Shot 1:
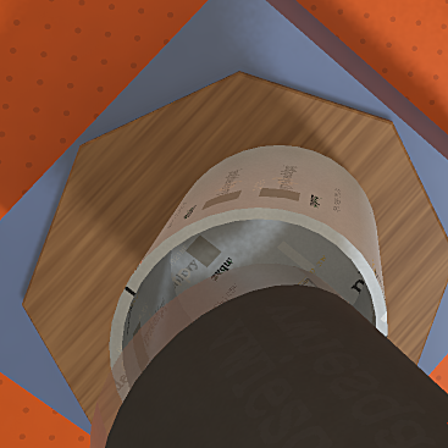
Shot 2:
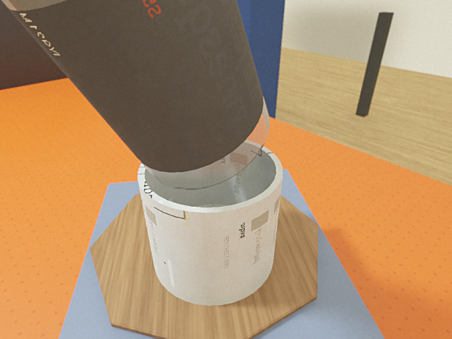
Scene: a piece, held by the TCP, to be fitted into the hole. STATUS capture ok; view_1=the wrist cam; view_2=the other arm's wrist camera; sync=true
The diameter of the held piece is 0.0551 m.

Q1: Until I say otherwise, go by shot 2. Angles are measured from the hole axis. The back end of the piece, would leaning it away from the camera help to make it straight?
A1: Yes
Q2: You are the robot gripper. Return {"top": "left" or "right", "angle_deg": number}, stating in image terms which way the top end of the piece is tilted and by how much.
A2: {"top": "left", "angle_deg": 19}
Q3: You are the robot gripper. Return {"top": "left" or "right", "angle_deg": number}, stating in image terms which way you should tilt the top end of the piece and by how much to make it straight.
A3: {"top": "right", "angle_deg": 19}
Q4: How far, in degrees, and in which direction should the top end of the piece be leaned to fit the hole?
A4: 19° to the right
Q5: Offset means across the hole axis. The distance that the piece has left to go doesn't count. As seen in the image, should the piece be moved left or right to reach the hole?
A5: Right
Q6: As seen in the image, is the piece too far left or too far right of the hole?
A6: Too far left
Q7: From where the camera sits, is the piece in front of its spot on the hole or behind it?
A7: behind
